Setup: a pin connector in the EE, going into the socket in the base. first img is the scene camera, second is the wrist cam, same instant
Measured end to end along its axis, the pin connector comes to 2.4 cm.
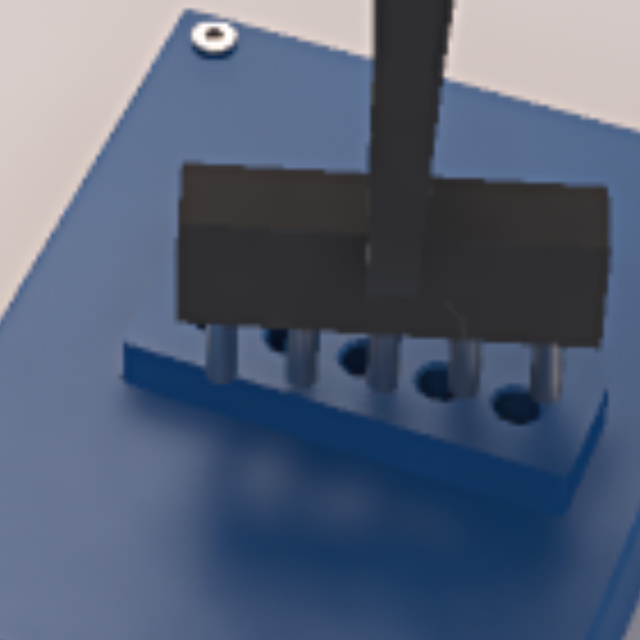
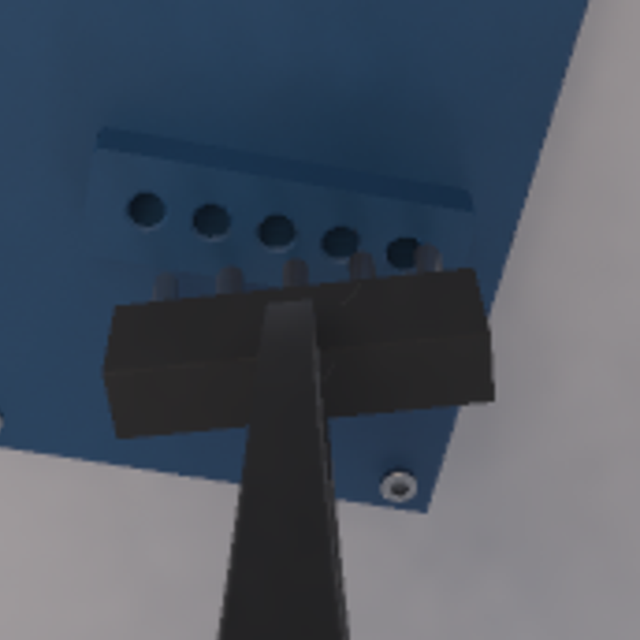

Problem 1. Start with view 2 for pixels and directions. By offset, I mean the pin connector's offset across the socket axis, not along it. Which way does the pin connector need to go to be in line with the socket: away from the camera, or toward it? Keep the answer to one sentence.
It needs to go toward the camera.
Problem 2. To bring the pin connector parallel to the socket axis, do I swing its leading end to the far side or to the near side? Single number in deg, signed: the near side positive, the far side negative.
0
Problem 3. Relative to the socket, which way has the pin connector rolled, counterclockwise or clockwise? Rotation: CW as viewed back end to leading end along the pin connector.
Counterclockwise
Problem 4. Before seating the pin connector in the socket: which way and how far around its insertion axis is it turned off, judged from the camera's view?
counterclockwise 18°
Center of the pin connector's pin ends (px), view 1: [382, 382]
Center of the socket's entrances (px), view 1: [364, 358]
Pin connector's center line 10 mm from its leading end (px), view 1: [386, 310]
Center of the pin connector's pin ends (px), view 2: [295, 269]
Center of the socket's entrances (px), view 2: [276, 234]
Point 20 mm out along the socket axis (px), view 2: [277, 325]
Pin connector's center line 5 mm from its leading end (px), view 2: [296, 291]
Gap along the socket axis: 1 mm
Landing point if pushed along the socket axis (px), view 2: [295, 263]
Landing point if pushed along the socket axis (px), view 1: [381, 392]
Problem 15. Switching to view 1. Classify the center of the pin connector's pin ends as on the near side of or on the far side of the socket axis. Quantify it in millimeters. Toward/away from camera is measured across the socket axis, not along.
4 mm to the near side
